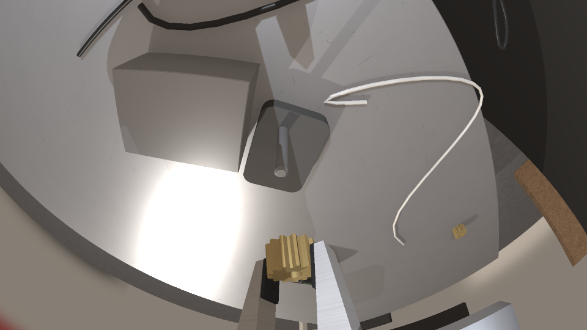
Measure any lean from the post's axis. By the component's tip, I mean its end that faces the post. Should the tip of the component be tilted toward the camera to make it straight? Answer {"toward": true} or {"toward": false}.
{"toward": false}
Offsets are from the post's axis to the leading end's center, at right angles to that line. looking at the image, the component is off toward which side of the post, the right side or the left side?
the right side
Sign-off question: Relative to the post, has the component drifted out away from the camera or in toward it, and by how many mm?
Out away from the camera, 11.4 mm
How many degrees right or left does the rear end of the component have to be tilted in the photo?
5° left.
